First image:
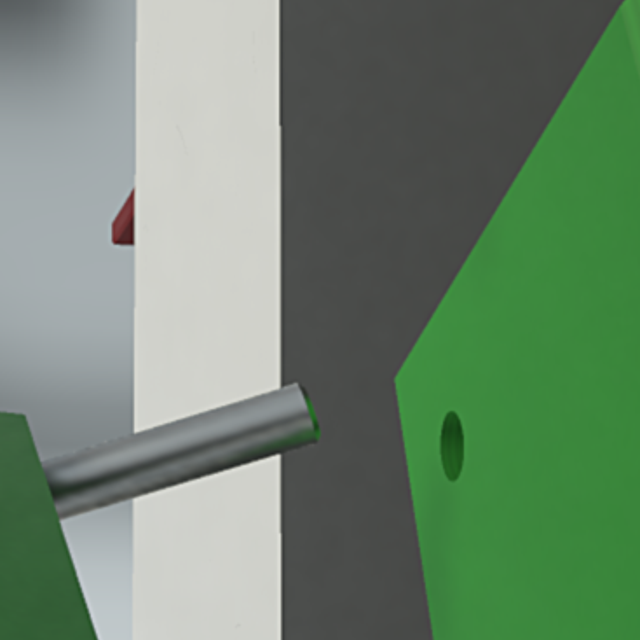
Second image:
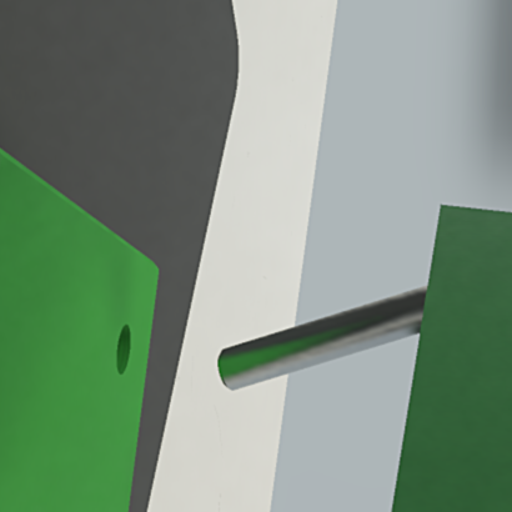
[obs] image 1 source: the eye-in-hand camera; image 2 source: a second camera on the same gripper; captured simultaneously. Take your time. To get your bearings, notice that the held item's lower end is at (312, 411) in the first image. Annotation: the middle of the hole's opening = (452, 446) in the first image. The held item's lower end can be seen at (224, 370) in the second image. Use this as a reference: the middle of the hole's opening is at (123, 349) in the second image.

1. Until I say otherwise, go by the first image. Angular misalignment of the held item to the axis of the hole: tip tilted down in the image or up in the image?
up
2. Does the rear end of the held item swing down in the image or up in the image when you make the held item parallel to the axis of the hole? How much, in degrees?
up, 19 degrees
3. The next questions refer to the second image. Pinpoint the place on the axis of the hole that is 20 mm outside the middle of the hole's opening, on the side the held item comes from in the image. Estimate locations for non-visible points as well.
(298, 355)
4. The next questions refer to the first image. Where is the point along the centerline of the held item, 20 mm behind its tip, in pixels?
(71, 484)
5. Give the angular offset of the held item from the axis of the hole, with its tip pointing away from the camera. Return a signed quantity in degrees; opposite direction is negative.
-10
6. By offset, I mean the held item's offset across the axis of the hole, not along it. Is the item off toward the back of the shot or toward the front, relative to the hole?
Toward the front
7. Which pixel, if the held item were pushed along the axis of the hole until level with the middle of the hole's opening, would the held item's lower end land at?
(455, 416)
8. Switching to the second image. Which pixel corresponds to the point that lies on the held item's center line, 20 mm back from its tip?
(387, 320)
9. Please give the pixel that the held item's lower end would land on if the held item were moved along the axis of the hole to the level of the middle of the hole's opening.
(125, 367)
